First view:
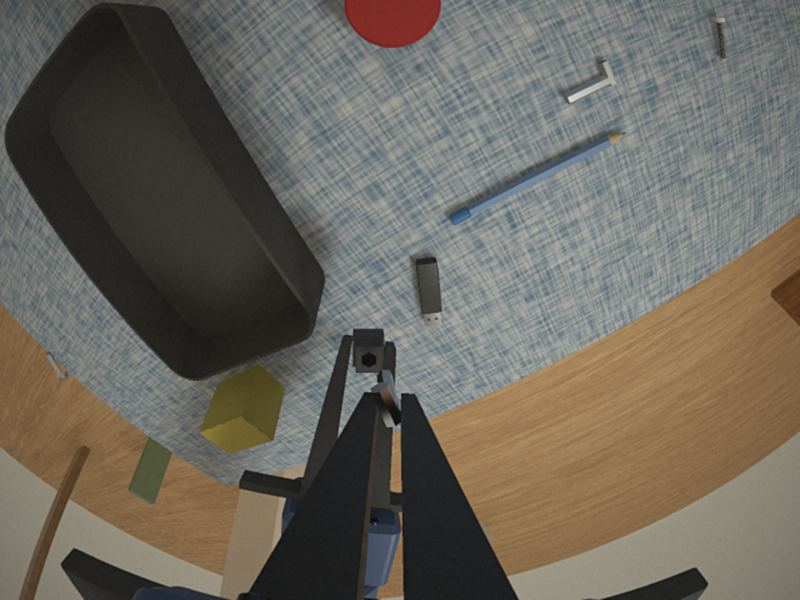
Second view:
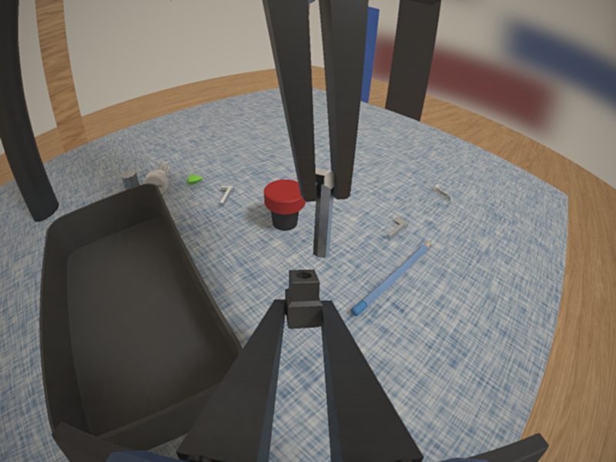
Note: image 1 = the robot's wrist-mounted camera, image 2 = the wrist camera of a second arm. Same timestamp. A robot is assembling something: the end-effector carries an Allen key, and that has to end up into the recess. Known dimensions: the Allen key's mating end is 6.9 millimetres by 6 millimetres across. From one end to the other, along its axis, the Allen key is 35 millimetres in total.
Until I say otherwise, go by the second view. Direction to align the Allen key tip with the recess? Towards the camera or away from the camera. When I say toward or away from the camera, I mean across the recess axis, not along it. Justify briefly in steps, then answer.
The second view: tip at [320, 255], recess at [303, 275]
The first view: tip at [384, 375], recess at [368, 360]
Let g be the gap along the axis, d the offset away from the second view's camera, and s the offset to the right in the second view
s ≈ 6.9 mm
In the second view it looks 8.6 mm out along the axis: 0.9 g + 0.43 d - 0.01 s = 8.6
In the first view it looks 7.1 mm out along the axis: 0.37 g - 0.9 d + 0.24 s = 7.1
Solving: g = 10.5 mm, d = -1.7 mm
Answer: away
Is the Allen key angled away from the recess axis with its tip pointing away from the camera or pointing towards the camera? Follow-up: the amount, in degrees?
away, 1°
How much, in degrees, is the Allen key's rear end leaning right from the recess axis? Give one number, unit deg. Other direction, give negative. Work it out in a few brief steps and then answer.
Tip at [320, 255]
30 mm back along its center line: [325, 183]
If it were straight, that would be at [324, 183]
The difference has a component of 0.7 px right
At about 2.56 px/mm, that's 0.7 / 2.56 = 0.3 mm
Its rear end leans asin(0.3 / 30) = 1° that way, so its tip points left
Answer: 1
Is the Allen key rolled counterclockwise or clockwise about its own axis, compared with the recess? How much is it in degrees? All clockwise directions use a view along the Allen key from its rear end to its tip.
counterclockwise, 23°
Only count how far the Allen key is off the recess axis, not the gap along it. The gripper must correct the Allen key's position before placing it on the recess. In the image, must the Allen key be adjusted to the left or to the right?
To the left
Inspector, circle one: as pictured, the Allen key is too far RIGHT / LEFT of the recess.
Right
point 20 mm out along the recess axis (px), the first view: [370, 378]
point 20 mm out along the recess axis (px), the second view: [305, 231]
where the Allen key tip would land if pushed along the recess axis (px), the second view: [319, 277]
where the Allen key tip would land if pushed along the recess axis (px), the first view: [383, 366]
